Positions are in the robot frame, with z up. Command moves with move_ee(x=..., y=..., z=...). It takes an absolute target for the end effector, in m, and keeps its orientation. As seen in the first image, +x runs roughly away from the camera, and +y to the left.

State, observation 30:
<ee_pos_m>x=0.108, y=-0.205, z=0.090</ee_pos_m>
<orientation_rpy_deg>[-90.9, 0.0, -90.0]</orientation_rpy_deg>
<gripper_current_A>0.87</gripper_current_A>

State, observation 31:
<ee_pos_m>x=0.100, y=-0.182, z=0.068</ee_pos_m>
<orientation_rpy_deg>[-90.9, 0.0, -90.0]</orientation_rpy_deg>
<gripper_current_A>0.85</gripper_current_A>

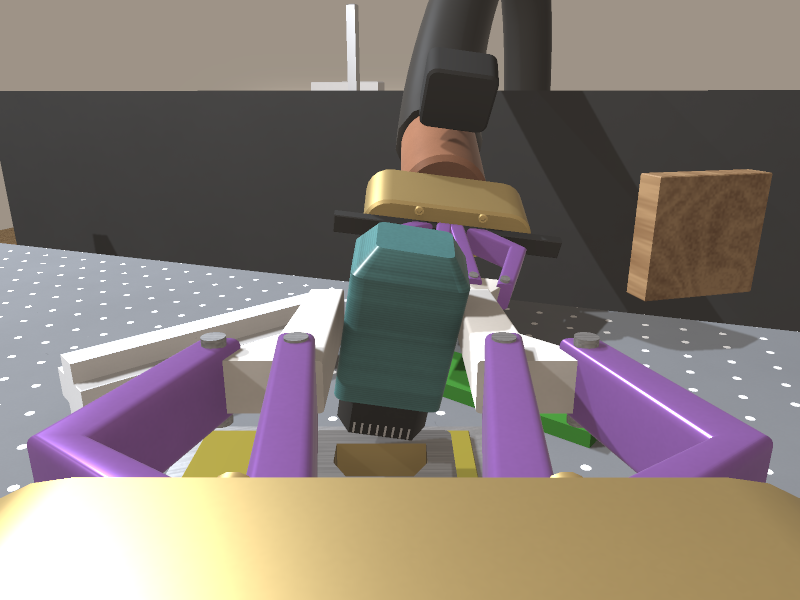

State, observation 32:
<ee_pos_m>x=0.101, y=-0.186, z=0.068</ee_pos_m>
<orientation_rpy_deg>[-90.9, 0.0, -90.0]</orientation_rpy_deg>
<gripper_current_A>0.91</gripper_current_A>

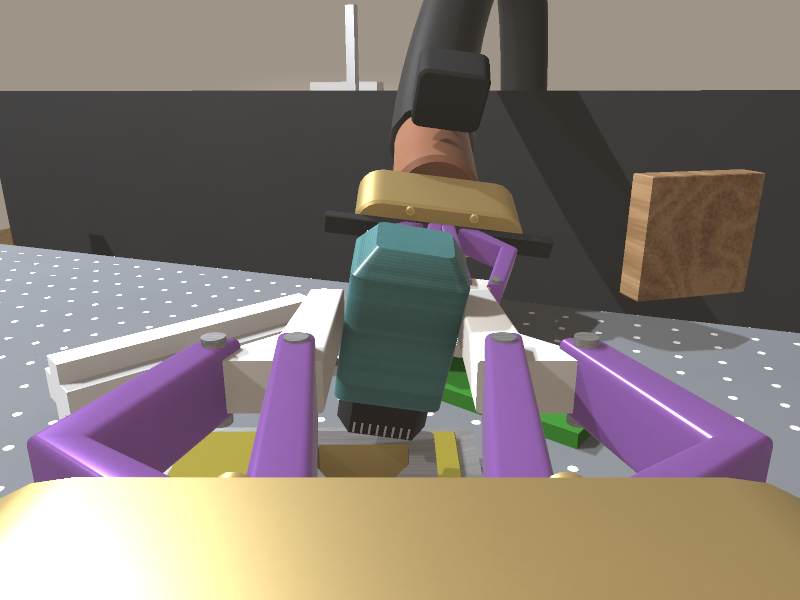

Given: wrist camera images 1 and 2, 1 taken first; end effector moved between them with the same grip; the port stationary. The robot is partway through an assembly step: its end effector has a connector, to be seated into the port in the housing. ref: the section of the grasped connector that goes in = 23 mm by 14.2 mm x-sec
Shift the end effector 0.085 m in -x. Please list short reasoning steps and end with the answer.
Now at x=0.101, y=-0.186, z=0.068
Move by x=-0.085, y=0.000, z=0.000
x: 0.101 - 0.085 = 0.016
y: -0.186 + 0.000 = -0.186
z: 0.068 + 0.000 = 0.068
Final answer: move_ee(x=0.016, y=-0.186, z=0.068)
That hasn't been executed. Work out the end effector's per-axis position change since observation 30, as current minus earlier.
x=-0.007, y=0.019, z=-0.022
